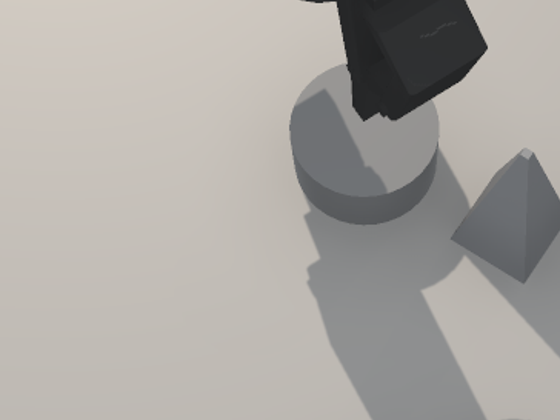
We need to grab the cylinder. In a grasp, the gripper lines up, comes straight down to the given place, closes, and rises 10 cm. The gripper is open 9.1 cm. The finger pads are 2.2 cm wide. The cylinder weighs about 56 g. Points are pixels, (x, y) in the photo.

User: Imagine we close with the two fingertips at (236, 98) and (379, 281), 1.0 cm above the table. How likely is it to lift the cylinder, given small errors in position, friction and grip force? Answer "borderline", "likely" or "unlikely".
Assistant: borderline
